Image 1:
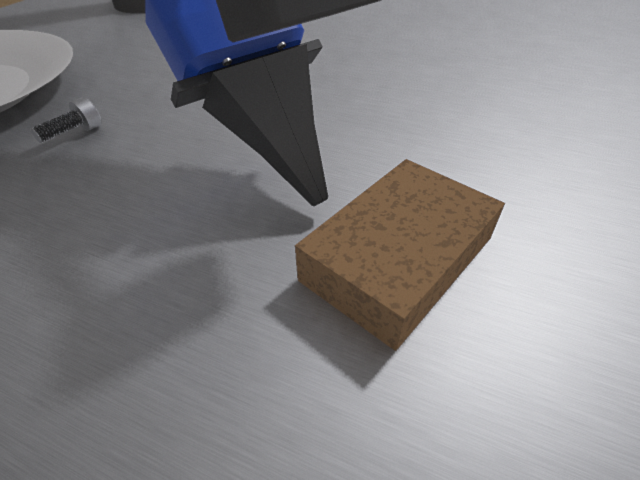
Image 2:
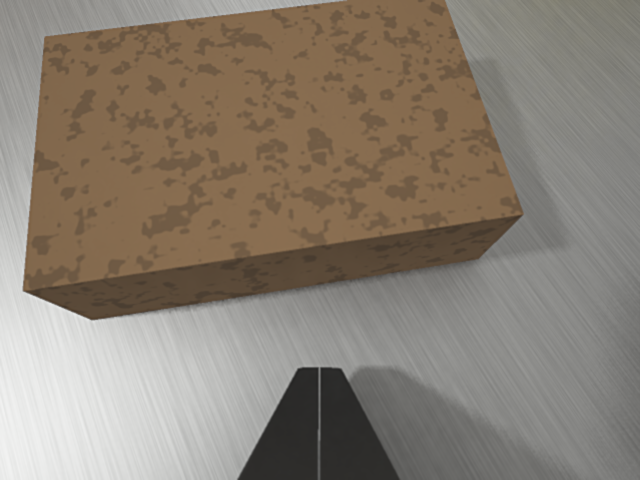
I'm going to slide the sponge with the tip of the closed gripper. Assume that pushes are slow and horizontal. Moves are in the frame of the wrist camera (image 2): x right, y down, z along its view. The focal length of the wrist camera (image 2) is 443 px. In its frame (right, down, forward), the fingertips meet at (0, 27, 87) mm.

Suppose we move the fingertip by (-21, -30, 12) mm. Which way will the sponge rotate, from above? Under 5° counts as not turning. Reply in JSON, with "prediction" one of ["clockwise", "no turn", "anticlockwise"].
{"prediction": "clockwise"}

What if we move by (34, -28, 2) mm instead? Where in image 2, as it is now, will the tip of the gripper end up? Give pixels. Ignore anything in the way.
(488, 237)
